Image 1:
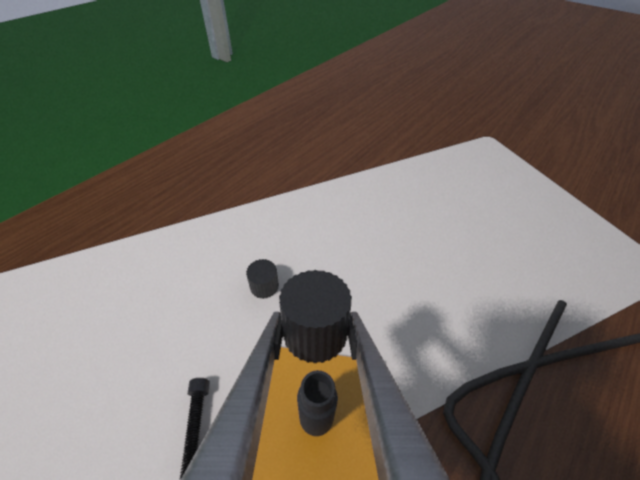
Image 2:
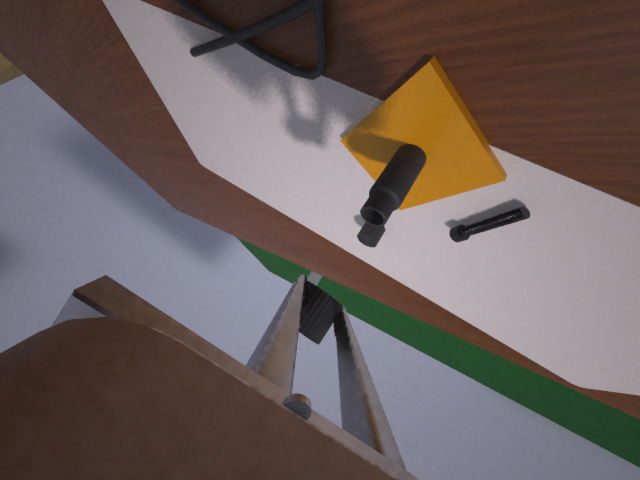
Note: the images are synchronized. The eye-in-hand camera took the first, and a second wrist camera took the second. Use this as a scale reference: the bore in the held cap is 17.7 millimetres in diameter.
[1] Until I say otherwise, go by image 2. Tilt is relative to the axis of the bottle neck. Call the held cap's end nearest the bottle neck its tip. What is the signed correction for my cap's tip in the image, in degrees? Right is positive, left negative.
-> -2°

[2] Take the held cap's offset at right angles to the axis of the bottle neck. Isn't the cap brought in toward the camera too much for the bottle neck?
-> No

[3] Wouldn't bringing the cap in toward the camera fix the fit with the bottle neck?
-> Yes

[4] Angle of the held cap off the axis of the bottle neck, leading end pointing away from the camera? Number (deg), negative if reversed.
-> -7

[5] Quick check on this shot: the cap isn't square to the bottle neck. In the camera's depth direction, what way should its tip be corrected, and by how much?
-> Away from the camera, 7°
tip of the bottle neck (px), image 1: (317,387)
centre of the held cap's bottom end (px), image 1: (315,333)
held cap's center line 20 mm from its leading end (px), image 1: (315,297)
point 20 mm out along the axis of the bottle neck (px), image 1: (318,372)
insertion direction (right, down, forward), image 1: [-0.01, 0.65, 0.76]
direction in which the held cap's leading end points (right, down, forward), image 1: [0.00, 0.74, 0.67]
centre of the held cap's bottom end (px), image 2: (324,293)
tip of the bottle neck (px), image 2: (372,217)
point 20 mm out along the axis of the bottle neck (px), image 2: (355,243)
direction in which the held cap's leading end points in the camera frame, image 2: [0.58, -0.77, 0.25]
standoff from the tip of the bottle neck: 51.0 mm
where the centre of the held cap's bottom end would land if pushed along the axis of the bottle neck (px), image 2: (371,220)
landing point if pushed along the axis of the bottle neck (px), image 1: (314,380)
